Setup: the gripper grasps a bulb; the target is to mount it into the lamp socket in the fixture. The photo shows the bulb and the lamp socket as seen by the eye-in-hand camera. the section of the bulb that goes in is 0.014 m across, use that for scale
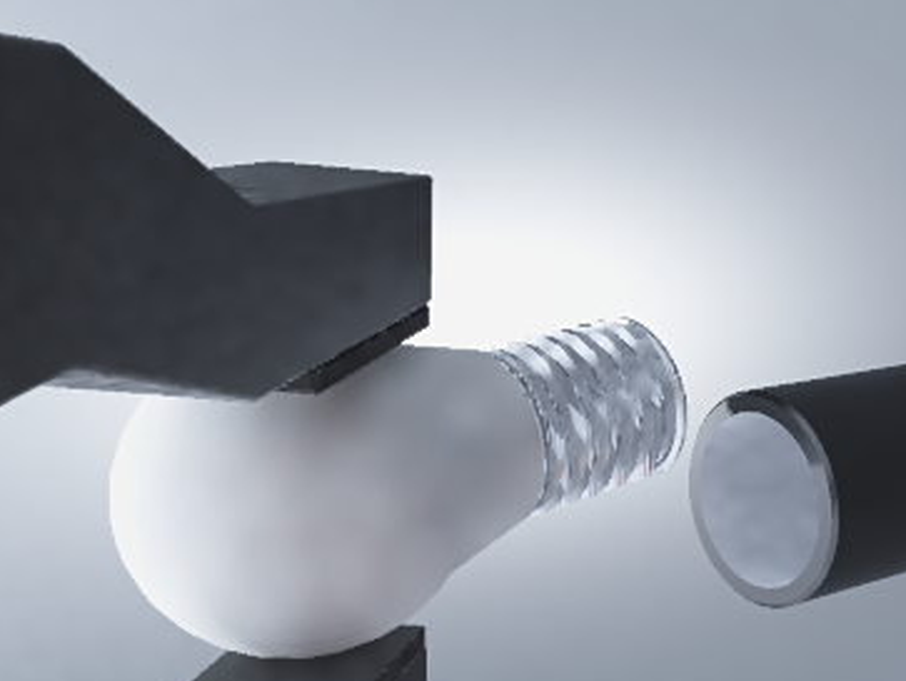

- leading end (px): [637, 394]
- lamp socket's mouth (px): [757, 500]
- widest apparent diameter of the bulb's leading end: 161 px
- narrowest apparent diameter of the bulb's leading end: 95 px
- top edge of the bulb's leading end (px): [615, 316]
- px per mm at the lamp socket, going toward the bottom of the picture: 11.9
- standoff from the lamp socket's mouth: 5.8 mm
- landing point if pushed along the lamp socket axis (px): [694, 385]
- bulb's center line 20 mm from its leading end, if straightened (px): [415, 429]
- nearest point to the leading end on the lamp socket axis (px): [702, 513]
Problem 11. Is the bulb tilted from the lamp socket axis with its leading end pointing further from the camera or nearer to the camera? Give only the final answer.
nearer
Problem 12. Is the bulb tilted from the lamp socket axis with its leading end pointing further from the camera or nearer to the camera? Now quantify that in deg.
2° nearer
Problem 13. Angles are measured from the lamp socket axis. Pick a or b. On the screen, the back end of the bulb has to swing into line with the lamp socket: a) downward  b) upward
b
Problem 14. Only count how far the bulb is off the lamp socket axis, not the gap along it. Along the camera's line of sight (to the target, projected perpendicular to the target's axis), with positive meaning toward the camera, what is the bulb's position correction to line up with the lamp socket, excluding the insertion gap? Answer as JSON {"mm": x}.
{"mm": 5.3}
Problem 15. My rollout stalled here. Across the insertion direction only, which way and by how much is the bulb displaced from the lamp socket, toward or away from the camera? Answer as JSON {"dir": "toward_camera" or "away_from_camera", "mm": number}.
{"dir": "away_from_camera", "mm": 5.3}
